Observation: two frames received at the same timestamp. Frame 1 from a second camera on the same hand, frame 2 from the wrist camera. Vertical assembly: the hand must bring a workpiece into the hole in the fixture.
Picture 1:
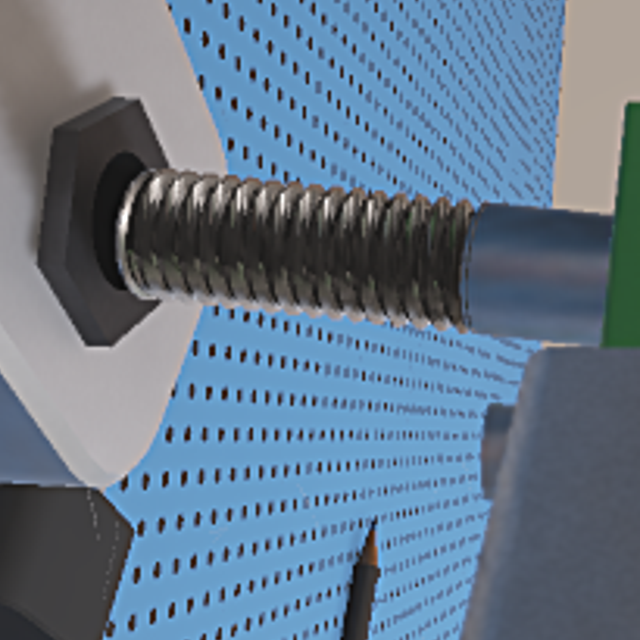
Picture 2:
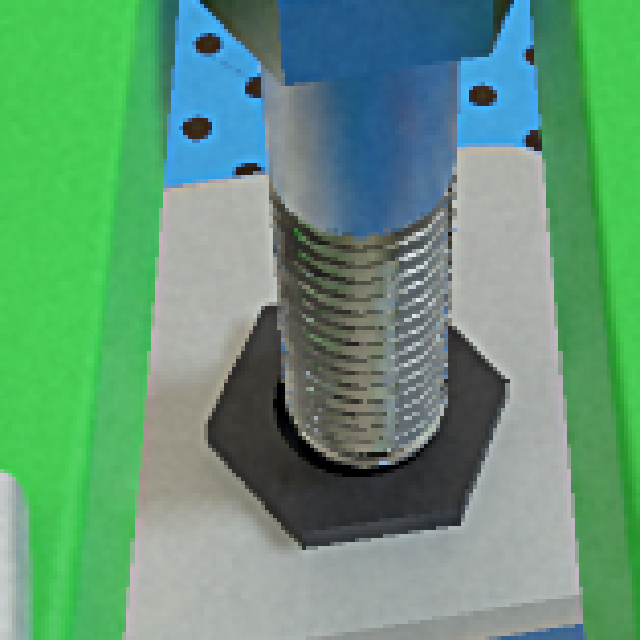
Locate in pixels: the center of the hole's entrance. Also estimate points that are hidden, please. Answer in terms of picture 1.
(126, 221)
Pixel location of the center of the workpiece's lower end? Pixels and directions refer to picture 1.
(147, 233)
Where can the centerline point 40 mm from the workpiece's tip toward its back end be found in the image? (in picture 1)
(588, 279)
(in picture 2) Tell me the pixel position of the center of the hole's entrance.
(358, 402)
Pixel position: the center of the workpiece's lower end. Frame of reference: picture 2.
(366, 396)
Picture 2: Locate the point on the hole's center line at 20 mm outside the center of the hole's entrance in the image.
(357, 237)
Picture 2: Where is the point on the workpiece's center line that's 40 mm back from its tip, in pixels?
(359, 64)
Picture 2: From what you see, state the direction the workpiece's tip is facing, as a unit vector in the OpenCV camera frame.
[0.01, 0.63, 0.78]
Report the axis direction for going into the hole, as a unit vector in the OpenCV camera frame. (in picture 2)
[0.01, 0.69, 0.72]
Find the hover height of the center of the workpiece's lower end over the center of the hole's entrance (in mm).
2.1 mm
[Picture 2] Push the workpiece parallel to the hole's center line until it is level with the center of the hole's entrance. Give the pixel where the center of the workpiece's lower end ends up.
(366, 411)
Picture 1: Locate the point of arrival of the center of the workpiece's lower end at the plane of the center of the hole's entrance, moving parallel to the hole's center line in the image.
(124, 231)
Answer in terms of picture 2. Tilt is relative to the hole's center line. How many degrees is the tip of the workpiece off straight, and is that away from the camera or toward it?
5°, away from the camera
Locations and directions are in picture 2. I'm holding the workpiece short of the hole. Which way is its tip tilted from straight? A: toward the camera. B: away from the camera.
B
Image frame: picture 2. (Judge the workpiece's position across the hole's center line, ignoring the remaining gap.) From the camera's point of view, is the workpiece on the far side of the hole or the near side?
The near side
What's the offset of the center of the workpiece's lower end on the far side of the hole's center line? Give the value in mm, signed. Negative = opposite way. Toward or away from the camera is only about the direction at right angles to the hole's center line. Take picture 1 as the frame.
-0.2
